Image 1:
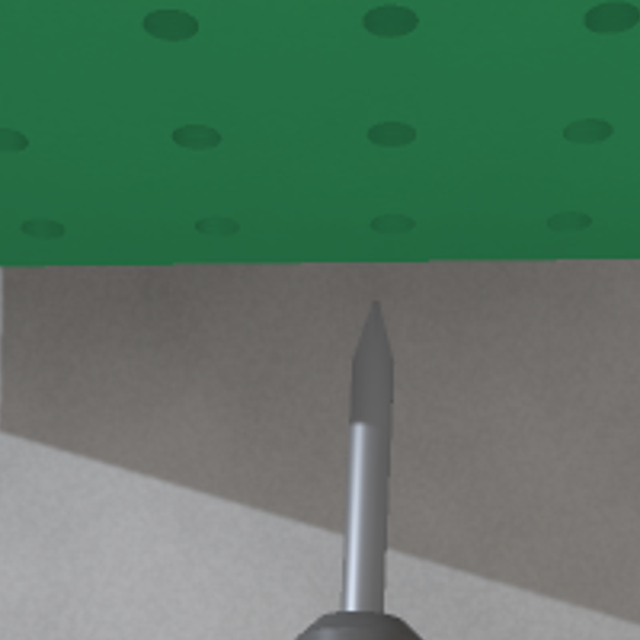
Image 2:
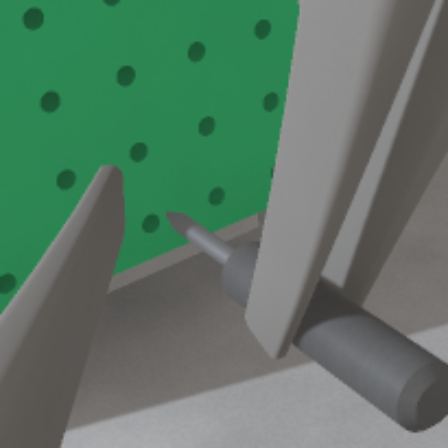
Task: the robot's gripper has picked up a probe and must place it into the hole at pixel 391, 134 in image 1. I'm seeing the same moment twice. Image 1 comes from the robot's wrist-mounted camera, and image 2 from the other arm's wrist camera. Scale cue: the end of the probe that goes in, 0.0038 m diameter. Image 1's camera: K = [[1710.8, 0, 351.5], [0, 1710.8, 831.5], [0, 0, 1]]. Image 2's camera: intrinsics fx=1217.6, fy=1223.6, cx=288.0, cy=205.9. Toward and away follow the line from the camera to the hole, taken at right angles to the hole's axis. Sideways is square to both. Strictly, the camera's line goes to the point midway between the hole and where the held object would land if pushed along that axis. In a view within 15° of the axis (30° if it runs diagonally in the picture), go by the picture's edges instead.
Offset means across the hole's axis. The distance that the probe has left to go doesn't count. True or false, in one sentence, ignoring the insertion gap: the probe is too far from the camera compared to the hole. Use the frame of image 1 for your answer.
True, it is too far from the camera.
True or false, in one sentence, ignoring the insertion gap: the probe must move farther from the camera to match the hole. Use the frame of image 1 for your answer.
False, it must not move farther from the camera.
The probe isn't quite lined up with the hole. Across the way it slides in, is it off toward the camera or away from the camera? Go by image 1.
away
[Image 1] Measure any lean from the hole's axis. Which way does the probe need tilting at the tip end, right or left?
Left
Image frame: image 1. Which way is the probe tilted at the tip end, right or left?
Right
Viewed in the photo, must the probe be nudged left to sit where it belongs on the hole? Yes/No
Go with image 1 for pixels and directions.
No
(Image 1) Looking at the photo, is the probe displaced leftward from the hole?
Yes
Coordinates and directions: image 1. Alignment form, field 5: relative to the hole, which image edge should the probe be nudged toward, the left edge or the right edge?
Right edge
